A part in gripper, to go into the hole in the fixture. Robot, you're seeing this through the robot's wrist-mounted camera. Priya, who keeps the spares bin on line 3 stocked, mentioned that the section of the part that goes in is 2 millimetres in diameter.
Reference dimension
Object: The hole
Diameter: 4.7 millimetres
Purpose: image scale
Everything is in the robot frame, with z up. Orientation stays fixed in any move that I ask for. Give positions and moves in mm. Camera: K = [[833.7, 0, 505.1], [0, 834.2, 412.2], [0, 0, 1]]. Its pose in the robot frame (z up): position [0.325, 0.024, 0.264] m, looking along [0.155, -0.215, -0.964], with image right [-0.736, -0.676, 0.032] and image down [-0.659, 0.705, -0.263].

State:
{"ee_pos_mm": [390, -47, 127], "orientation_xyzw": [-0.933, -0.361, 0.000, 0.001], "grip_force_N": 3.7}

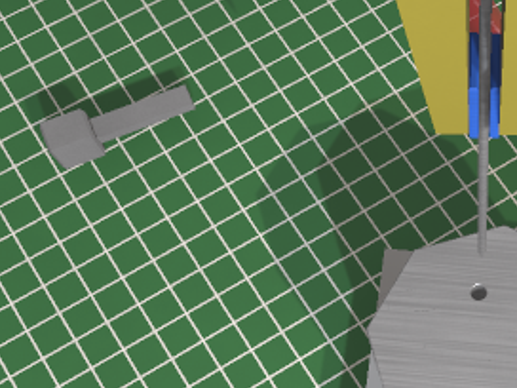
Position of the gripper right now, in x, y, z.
[390, -47, 127]
